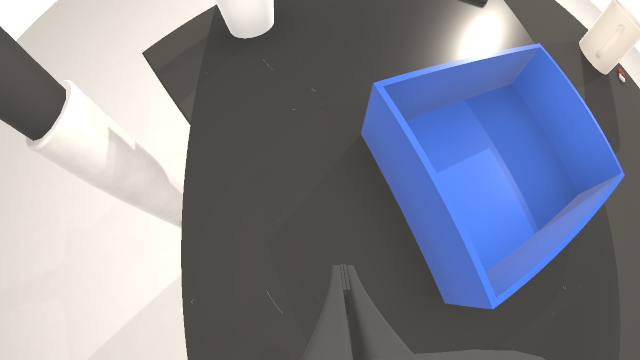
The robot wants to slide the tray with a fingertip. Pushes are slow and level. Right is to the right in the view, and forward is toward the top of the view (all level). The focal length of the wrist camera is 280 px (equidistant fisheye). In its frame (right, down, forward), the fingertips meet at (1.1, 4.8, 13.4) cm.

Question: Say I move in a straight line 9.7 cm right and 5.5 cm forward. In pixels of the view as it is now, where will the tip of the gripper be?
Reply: (492, 173)

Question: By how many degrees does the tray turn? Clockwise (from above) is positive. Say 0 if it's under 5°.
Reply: 0
